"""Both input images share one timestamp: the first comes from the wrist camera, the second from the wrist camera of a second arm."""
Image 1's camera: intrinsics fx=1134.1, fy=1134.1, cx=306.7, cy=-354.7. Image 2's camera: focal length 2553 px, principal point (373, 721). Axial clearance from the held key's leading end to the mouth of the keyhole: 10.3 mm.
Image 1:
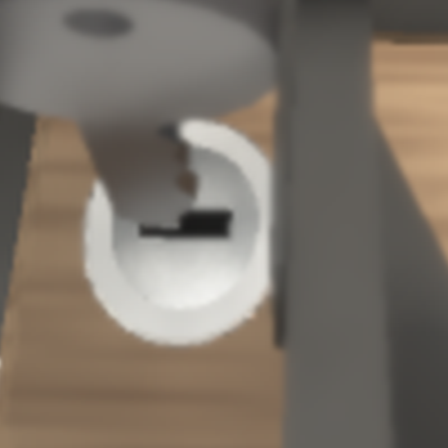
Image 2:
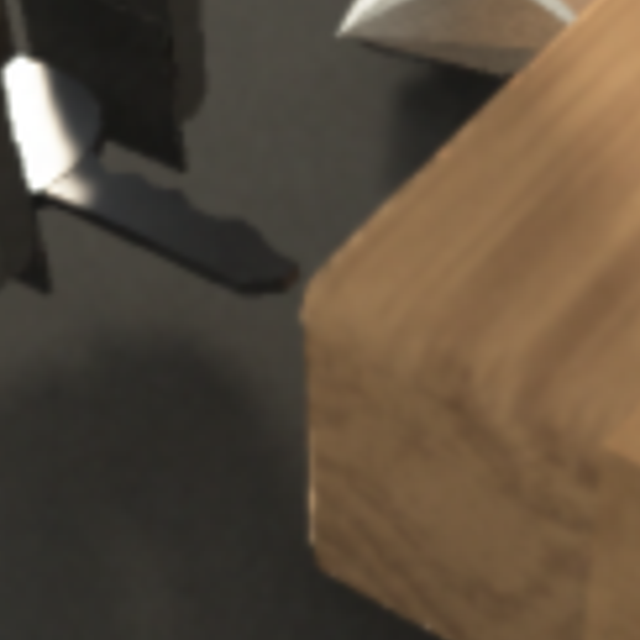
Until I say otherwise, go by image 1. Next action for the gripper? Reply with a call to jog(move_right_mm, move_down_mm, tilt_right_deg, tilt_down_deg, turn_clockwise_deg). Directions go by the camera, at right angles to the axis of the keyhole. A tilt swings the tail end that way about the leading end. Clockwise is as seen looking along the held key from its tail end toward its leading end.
jog(0.8, -1.6, 0, 2, 0)
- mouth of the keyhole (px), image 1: (185, 223)
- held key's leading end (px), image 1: (166, 215)
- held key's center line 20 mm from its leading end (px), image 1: (142, 135)
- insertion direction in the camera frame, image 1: [-0.01, 0.63, 0.77]
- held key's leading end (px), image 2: (292, 278)
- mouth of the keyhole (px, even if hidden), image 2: (386, 331)
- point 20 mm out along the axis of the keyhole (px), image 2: (216, 244)
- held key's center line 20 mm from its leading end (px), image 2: (127, 199)
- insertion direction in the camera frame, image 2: [0.81, 0.47, -0.35]
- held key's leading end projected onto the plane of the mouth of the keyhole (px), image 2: (381, 323)
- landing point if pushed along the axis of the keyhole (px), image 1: (176, 243)
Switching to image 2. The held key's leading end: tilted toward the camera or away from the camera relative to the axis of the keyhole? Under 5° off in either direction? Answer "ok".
ok
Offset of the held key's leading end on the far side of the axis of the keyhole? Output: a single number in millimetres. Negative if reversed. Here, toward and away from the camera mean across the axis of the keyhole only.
-1.7
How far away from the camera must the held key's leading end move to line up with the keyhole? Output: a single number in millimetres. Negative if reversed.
1.7
